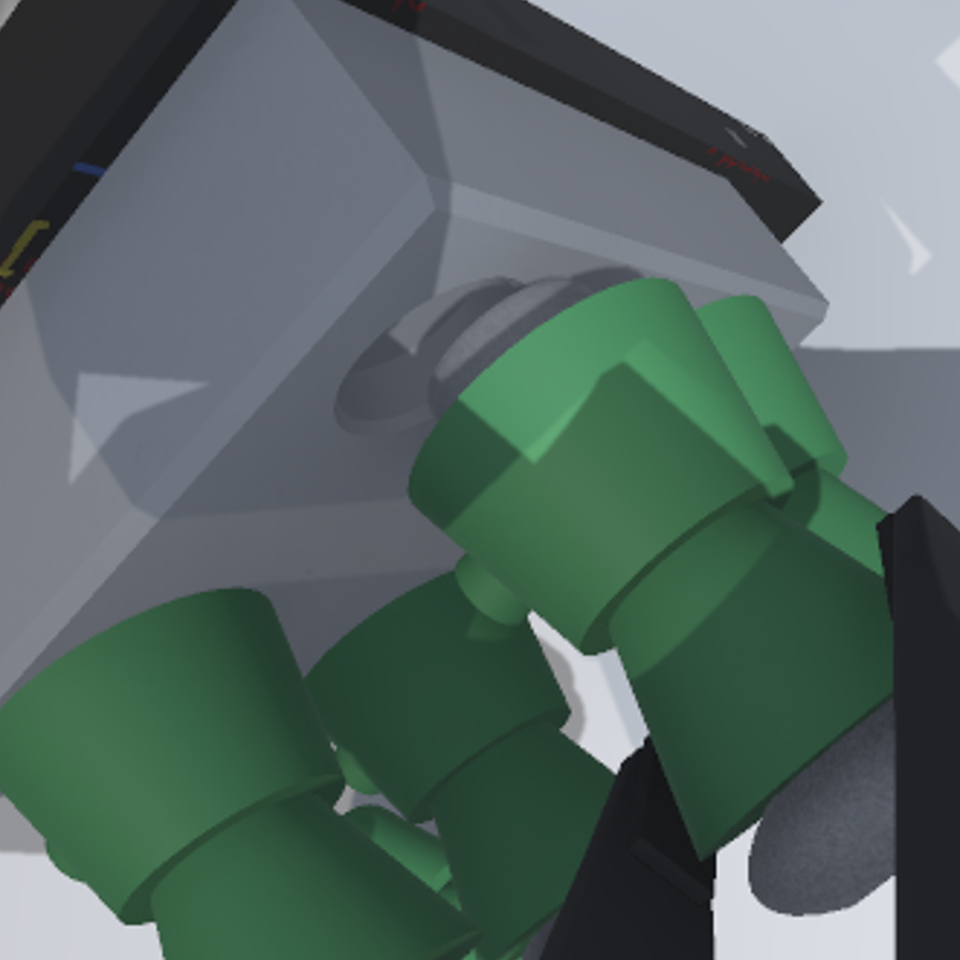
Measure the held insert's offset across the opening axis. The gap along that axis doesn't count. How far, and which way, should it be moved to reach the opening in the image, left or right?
5.0 mm left

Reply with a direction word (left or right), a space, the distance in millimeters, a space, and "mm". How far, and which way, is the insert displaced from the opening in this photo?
right 5.0 mm

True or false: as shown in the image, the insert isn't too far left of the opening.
True

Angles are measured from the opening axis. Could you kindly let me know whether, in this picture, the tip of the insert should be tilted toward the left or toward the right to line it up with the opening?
The tip should be tilted toward the right.

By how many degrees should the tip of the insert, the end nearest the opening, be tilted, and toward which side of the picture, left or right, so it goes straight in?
2° to the right

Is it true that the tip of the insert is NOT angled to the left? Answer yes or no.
no

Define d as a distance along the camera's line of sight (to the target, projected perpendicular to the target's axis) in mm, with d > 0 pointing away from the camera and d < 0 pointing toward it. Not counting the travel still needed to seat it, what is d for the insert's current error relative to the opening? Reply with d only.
3.9
